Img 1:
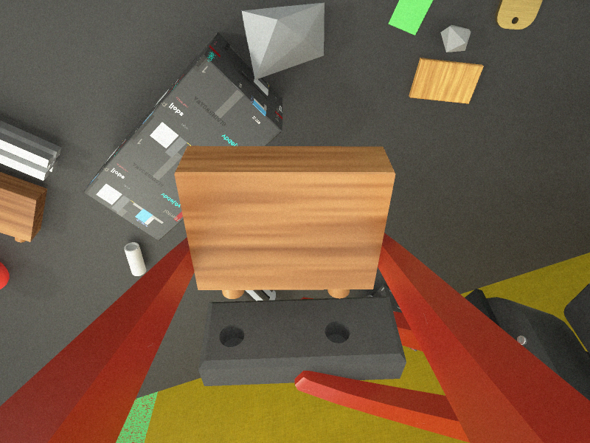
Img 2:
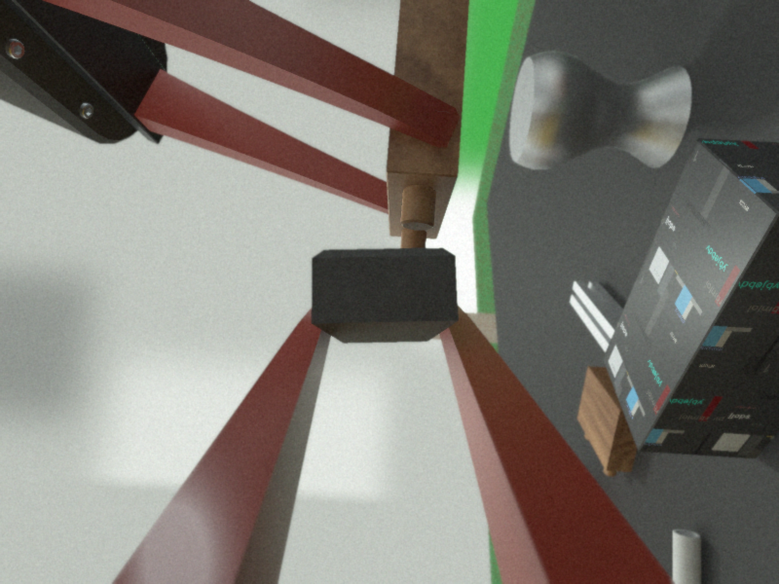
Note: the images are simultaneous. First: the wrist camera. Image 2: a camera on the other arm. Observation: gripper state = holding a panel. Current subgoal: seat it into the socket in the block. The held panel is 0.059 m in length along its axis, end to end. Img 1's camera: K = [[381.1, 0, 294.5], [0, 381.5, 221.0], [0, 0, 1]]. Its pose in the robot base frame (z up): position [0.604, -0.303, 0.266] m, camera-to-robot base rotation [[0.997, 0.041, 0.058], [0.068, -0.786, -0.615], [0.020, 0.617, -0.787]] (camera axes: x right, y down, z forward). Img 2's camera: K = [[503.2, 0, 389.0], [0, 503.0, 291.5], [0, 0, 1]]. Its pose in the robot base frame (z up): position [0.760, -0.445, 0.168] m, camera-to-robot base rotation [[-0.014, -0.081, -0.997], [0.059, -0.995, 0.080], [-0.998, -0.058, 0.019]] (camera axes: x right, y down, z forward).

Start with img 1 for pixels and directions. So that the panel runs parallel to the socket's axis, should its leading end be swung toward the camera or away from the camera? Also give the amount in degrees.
away, 6 degrees

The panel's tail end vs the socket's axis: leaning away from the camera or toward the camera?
away

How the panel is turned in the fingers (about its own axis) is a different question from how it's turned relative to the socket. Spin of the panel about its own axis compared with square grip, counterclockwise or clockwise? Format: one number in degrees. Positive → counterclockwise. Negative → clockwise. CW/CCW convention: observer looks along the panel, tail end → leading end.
-1

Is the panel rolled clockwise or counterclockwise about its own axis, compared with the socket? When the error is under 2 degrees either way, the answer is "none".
none

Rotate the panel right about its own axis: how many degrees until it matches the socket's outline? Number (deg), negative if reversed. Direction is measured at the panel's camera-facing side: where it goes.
+1

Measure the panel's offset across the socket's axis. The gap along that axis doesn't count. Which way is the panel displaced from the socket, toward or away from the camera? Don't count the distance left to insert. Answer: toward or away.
away
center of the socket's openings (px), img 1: (284,333)
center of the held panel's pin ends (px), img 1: (286,291)
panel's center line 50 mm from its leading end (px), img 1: (285,182)
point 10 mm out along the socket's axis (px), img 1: (284,319)
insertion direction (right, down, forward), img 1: [0.00, 0.74, 0.68]
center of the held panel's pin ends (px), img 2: (414,244)
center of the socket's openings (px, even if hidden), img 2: (375,283)
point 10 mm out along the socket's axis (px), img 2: (374,250)
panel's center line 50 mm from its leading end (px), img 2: (425,89)
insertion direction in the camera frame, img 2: [0.02, 0.99, -0.15]
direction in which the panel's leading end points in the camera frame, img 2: [-0.08, 0.99, -0.14]
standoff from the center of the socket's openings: 11.3 mm
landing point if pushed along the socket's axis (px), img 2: (415,281)
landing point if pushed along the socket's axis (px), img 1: (286,308)

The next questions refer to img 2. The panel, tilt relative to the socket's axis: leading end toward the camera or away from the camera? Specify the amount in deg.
away, 1 degree

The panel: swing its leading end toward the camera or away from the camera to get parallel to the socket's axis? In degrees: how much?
toward, 1 degree
